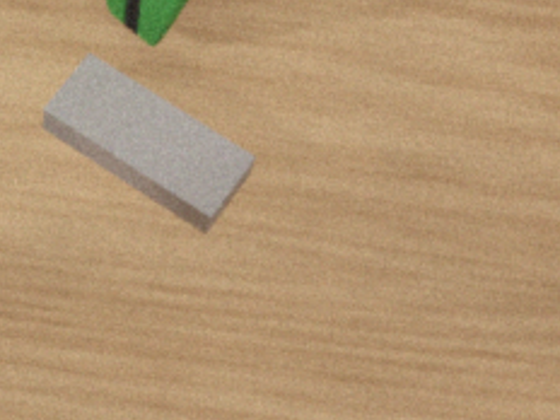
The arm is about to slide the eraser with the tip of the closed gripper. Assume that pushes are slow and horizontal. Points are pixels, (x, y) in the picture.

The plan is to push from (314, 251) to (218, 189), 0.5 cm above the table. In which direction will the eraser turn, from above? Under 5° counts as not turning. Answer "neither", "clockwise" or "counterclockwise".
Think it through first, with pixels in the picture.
In the picture, it goes mostly left.
The center of mass is at (146, 142).
The push's line passes through the center of mass.
Pushing left, through the center of mass, slides it with almost no turn.
Answer: neither
